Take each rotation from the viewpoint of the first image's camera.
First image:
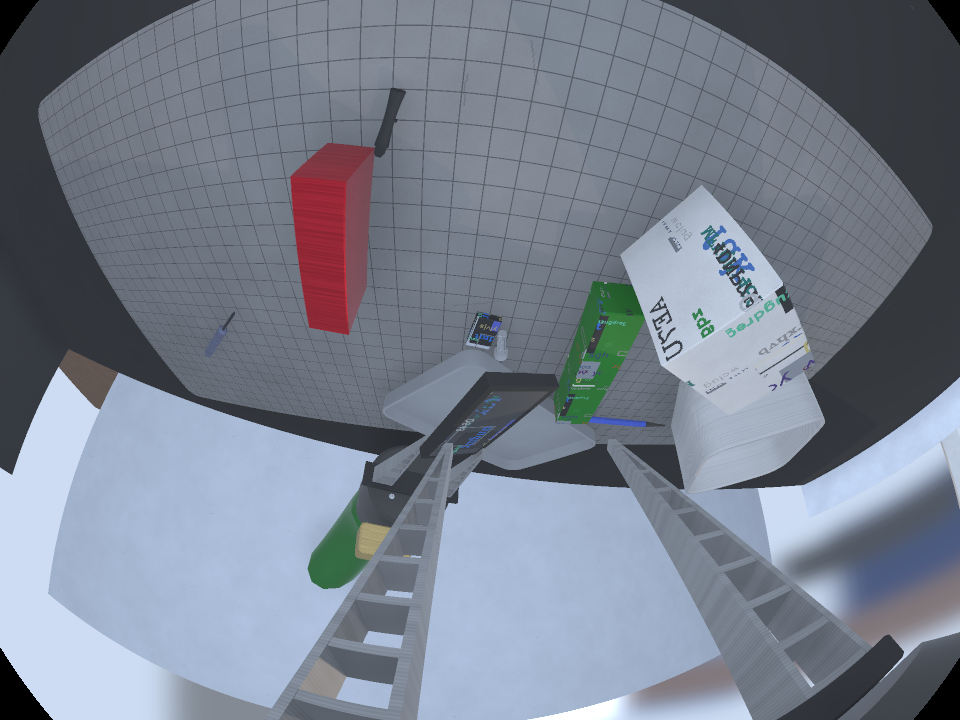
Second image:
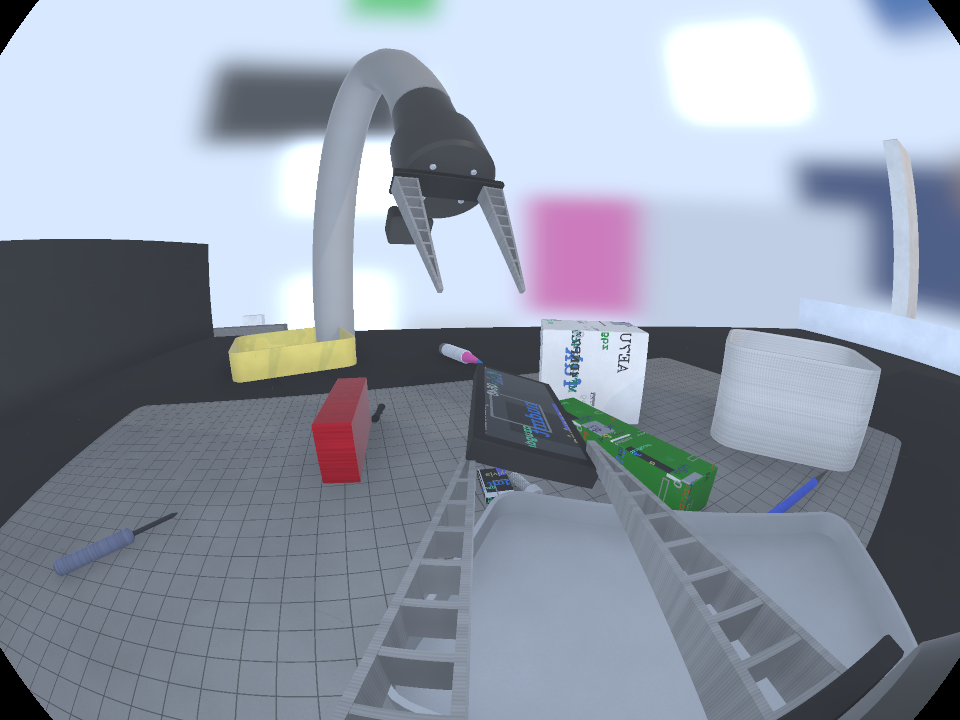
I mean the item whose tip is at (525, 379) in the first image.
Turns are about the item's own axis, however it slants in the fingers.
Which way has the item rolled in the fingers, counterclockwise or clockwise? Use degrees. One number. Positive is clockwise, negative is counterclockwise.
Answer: -17
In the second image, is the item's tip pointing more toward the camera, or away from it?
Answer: away
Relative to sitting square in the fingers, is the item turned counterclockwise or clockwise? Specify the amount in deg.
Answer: counterclockwise, 17°
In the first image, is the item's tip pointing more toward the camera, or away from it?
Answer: toward
